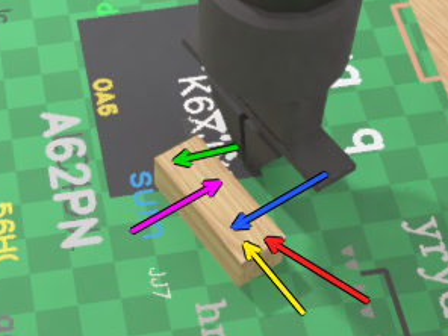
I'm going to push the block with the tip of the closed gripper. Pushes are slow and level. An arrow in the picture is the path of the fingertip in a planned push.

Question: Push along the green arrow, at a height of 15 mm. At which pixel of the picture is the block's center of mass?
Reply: (217, 209)

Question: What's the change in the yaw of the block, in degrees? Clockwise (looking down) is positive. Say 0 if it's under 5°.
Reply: -31
